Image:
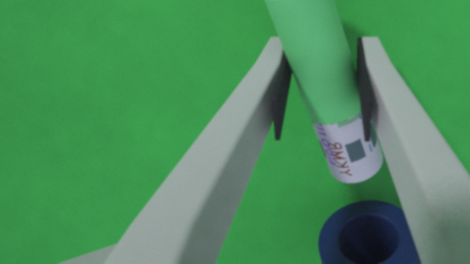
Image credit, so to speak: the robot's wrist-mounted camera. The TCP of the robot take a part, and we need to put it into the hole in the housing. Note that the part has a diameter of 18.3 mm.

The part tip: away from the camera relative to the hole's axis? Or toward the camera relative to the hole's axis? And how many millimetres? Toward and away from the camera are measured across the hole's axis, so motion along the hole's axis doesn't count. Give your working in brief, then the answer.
Tip at x=356, y=163, hole at x=367, y=237
Gap along the axis ≈ 28.3 mm
Pushed straight in, it lands at x=367, y=227
Its miss has a component of 9.2 px away from the camera
Scale that way ≈ 2.27 px/mm
Offset = 9.2 / 2.27 = 4.1 mm
=> 4.1 mm away
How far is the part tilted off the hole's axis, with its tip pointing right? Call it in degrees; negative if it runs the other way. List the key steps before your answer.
Tip at x=356, y=163
50 mm back along its center line: x=310, y=32
If it were straight, that would be at x=332, y=24
The difference has a component of 22.2 px left
At about 3.42 px/mm, that's 22.2 / 3.42 = 6.5 mm
Its rear end leans asin(6.5 / 50) = 7° that way, so its tip points right
=> 7
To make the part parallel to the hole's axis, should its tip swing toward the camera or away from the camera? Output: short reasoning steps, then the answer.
Tip at x=356, y=163
50 mm back along its center line: x=310, y=32
If it were straight, that would be at x=332, y=24
The difference has a component of 3.1 px toward the camera
At about 1.05 px/mm, that's 3.1 / 1.05 = 3.0 mm
Its rear end leans asin(3.0 / 50) = 3° that way, so its tip points away from the camera
=> toward
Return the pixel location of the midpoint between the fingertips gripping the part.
x=324, y=54
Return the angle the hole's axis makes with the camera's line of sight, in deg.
43
